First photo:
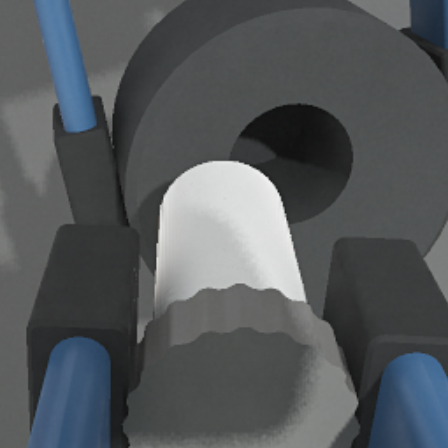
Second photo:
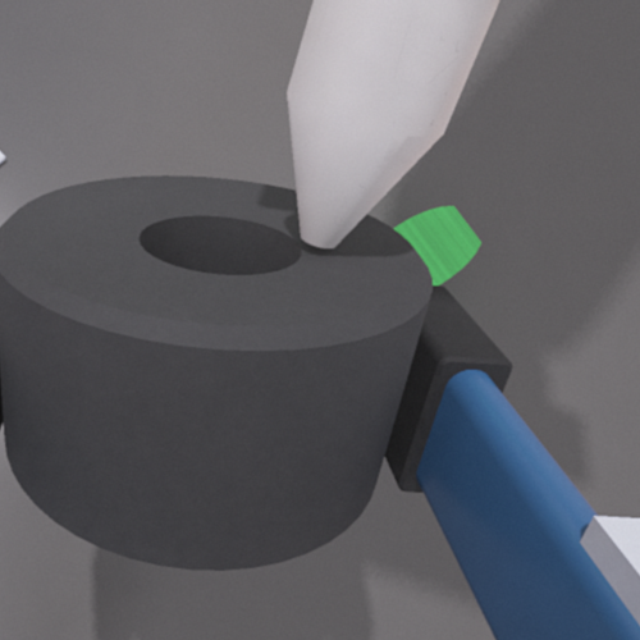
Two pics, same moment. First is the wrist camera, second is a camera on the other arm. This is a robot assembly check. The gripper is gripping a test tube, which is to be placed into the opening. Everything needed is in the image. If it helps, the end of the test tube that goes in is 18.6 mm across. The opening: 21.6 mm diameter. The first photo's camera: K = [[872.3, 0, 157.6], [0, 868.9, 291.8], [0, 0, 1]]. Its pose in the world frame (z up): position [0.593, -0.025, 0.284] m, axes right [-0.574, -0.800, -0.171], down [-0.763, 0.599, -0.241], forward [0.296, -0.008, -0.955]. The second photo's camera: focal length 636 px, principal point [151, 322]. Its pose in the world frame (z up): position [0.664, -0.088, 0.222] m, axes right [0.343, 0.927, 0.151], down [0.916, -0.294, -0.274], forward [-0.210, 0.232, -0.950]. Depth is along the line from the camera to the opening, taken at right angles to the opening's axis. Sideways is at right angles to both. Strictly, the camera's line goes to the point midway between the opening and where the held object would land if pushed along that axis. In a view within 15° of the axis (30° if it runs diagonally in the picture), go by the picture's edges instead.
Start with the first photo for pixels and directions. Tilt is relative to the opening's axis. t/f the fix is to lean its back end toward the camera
false
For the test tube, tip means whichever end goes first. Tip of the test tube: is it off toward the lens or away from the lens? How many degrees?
Away from the lens, 5°
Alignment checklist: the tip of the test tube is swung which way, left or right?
right
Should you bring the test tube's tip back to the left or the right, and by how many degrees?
The left, 7°
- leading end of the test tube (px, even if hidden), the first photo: [217, 178]
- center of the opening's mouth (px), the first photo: [290, 166]
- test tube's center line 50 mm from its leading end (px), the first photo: [232, 334]
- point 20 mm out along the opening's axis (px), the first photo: [324, 213]
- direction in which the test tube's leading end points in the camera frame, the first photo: [0.03, -0.48, 0.88]
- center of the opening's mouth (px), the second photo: [219, 242]
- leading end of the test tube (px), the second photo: [318, 240]
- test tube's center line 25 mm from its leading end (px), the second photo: [390, 36]
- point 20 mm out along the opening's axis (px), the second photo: [237, 83]
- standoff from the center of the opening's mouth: 1.4 mm
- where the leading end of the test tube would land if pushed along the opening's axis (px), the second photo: [316, 250]
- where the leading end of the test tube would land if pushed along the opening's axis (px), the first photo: [216, 175]
